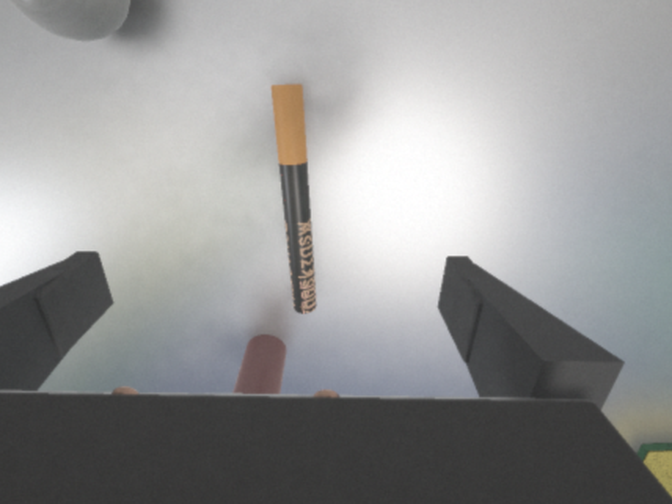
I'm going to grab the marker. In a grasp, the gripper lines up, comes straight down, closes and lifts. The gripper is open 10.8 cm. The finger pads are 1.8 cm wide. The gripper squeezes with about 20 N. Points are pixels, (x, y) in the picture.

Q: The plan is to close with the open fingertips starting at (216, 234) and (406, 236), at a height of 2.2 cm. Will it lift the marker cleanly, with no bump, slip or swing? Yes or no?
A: No
